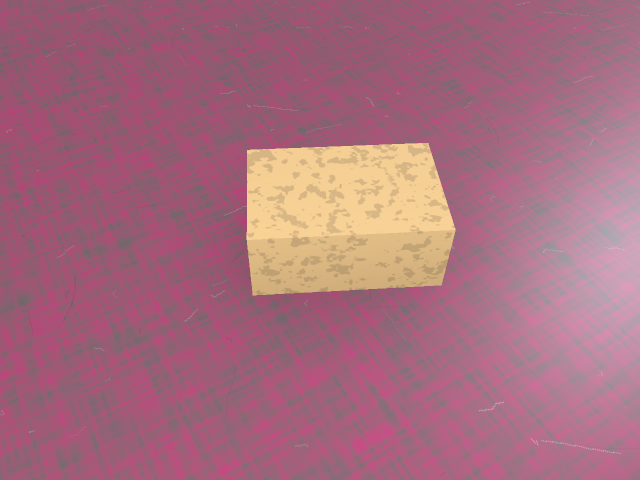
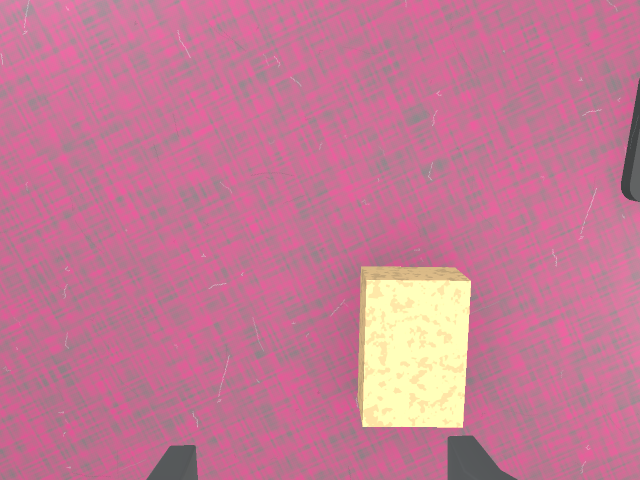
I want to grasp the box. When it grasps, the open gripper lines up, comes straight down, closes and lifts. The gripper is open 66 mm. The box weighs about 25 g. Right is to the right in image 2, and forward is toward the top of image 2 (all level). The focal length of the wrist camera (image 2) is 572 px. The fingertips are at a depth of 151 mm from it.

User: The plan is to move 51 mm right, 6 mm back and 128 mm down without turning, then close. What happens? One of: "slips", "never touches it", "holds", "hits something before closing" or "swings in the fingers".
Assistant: holds
